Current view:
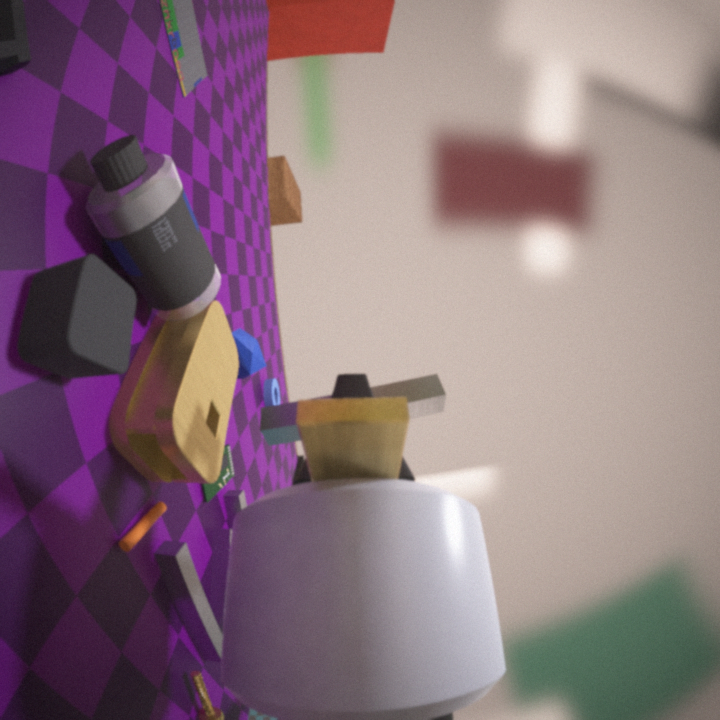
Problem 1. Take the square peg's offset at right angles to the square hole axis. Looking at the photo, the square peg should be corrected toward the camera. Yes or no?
No

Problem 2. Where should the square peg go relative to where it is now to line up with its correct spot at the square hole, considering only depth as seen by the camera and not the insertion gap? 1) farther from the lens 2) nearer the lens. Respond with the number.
1

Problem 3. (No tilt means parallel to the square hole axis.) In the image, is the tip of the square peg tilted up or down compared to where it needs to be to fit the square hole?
down

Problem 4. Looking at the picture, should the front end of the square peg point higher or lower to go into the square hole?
higher

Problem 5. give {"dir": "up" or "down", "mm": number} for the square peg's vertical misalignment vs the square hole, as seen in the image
{"dir": "down", "mm": 4.2}
